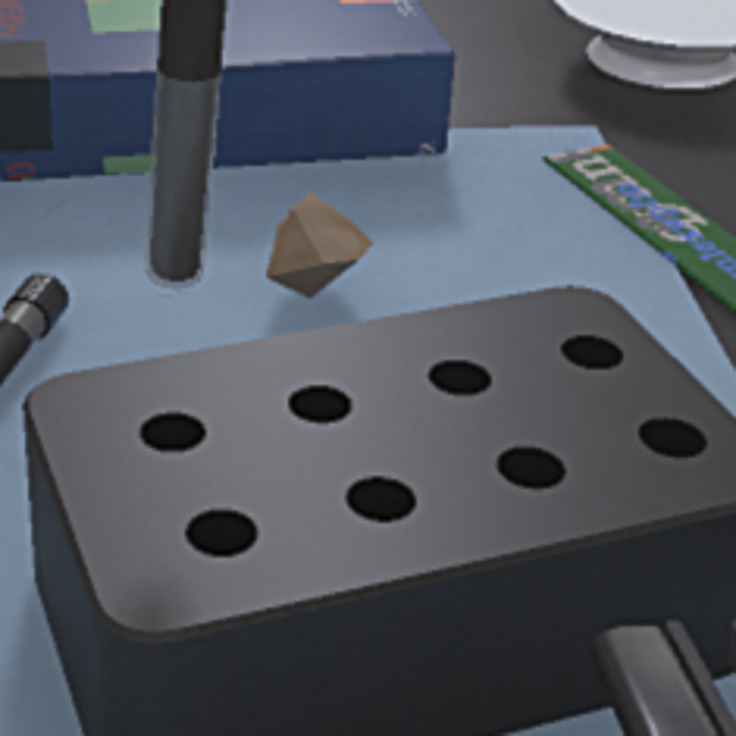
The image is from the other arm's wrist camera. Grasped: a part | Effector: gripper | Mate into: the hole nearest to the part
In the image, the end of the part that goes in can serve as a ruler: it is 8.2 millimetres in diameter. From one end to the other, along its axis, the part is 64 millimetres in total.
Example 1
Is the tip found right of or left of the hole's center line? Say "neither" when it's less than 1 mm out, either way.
neither
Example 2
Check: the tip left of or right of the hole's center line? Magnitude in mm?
0 mm
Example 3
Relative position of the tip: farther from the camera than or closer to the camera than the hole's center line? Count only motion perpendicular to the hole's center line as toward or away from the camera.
Farther
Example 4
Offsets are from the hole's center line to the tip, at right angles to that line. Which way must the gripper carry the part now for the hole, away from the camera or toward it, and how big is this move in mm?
Toward the camera, 3 mm.
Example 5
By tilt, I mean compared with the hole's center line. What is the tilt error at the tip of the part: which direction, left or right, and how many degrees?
Left, 4°
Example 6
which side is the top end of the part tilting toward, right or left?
right
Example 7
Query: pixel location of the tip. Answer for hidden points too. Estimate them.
[174, 274]
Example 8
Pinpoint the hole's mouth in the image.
[172, 432]
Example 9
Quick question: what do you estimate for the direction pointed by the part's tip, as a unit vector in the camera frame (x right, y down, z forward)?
[-0.08, 0.86, 0.50]
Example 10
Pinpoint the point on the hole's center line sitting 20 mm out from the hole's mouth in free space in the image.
[171, 316]
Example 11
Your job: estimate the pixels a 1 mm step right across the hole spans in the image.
6.9
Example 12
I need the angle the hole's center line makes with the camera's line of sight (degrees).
53°
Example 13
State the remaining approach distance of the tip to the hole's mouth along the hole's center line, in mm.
25 mm
